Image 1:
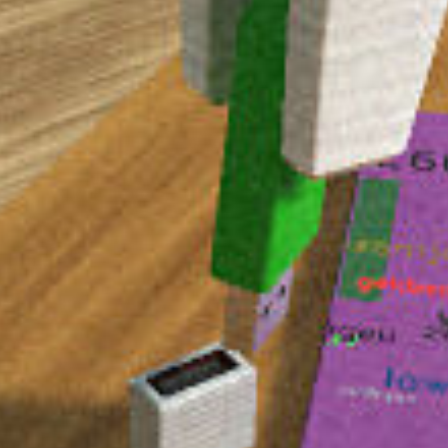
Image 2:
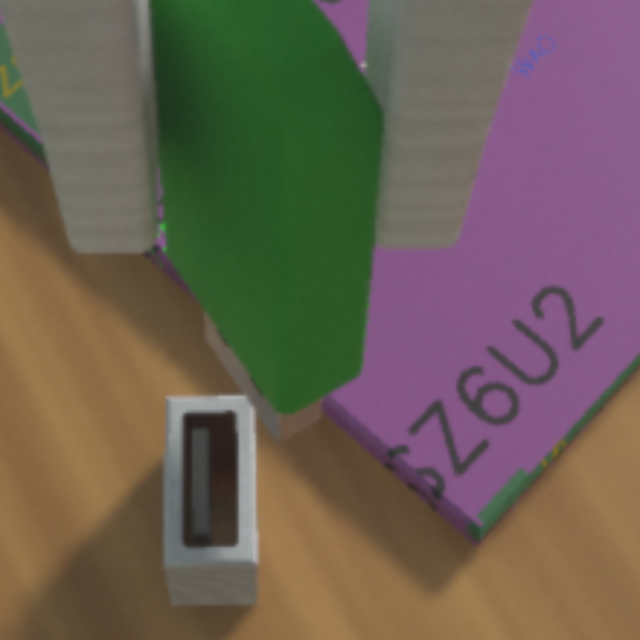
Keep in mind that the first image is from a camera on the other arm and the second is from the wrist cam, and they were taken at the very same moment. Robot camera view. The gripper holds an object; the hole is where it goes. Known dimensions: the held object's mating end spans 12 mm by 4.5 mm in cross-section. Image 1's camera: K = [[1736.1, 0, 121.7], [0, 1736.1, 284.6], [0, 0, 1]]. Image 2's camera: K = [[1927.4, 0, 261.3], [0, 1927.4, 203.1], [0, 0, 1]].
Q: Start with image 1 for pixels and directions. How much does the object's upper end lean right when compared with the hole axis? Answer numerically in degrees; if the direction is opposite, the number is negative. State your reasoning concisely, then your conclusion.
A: Bottom at (253, 330)
30 mm back along its center line: (281, 132)
If it were straight, that would be at (259, 137)
The difference has a component of 21.9 px right
At about 8.21 px/mm, that's 21.9 / 8.21 = 2.7 mm
Its upper end leans asin(2.7 / 30) = 5° that way, so its bottom points left
So: 5

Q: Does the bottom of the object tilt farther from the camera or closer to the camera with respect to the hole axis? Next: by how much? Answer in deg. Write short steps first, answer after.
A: If it were straight, the object would be seen about 52° from end-on
It's seen about 55° from end-on
Its upper end leans 55 - 52 = 3° farther from the camera, so its bottom points closer to the camera
So: Closer, 3 deg

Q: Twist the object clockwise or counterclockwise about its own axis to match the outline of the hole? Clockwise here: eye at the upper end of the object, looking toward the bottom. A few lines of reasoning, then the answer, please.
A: Across its bottom, its midline runs from (238, 325) to (269, 336)
Matched to the hole, that would run from (244, 322) to (263, 339)
So it's rolled about 31° counterclockwise
So: Clockwise

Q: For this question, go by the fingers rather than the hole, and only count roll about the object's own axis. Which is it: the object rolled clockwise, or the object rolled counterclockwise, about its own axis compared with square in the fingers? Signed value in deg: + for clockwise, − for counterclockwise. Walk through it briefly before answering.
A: Across its bottom, its midline runs from (238, 325) to (269, 336)
Square in the fingers, that would run from (244, 322) to (263, 339)
So it's rolled about 31° counterclockwise
So: -31
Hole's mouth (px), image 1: (192, 372)
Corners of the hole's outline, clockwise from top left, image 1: (144, 378), (220, 347), (241, 366), (164, 399)
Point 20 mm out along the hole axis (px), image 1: (193, 252)
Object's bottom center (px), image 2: (262, 377)
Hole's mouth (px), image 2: (210, 478)
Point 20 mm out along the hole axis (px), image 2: (203, 400)
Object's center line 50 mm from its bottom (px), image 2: (263, 25)
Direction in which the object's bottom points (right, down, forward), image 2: [0.00, 0.53, 0.85]
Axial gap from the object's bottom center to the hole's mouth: 7.5 mm
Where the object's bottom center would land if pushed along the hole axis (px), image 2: (262, 407)
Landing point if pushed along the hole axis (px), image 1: (252, 374)

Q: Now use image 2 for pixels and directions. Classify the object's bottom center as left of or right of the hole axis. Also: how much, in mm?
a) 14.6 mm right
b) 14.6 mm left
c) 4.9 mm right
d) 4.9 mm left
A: c

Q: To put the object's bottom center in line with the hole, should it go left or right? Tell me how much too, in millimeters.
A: Left, 4.9 mm
